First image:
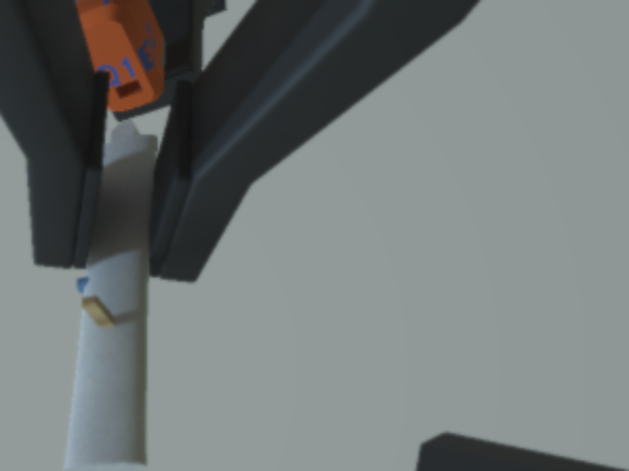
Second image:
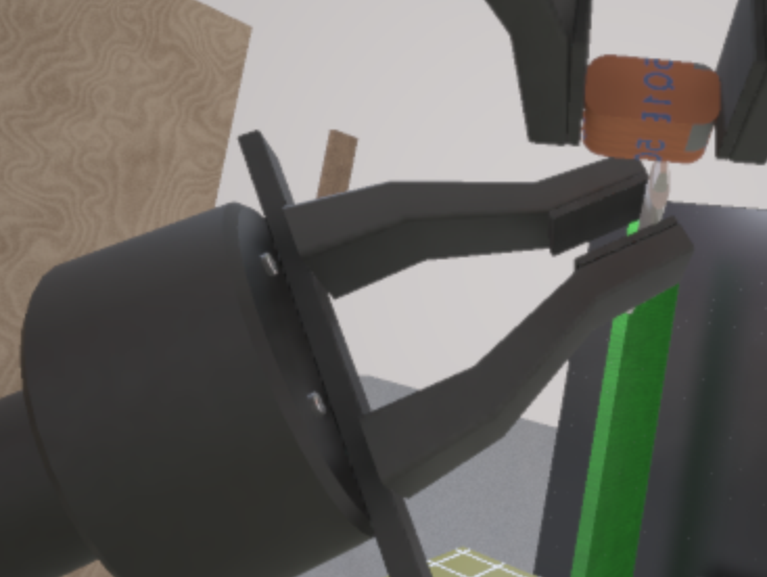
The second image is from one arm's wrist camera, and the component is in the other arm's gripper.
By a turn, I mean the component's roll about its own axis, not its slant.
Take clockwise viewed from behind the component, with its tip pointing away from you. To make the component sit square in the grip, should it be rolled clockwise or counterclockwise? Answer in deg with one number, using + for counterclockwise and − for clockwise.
-31
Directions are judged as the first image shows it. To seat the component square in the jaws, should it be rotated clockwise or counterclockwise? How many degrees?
clockwise, 31°
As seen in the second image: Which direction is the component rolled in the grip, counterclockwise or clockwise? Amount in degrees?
clockwise, 31°
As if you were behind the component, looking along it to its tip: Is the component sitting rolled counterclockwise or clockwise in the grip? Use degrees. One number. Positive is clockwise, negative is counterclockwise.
-31
